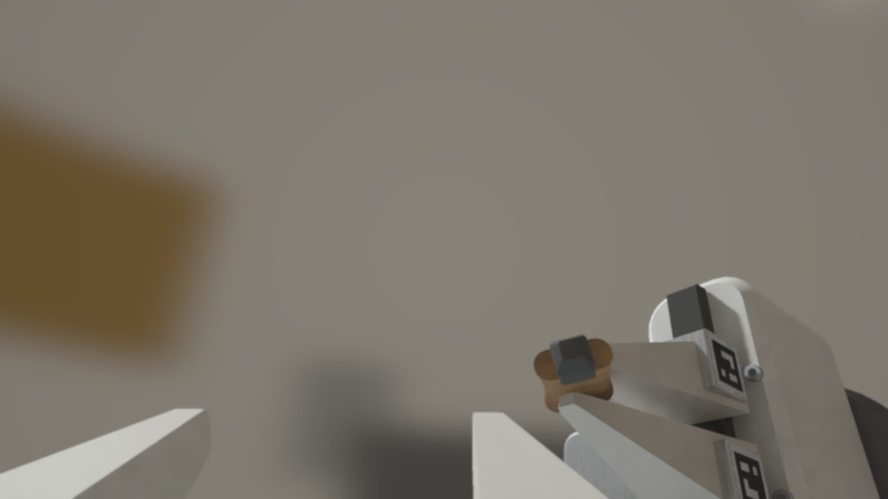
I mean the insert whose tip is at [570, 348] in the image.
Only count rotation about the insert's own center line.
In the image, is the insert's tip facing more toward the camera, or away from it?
Toward

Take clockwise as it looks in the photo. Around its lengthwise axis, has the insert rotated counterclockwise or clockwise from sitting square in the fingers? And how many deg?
13° counterclockwise

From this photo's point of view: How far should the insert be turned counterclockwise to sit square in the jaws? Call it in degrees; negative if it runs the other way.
-13

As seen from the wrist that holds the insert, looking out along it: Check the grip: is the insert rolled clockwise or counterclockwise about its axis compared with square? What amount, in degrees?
13° clockwise
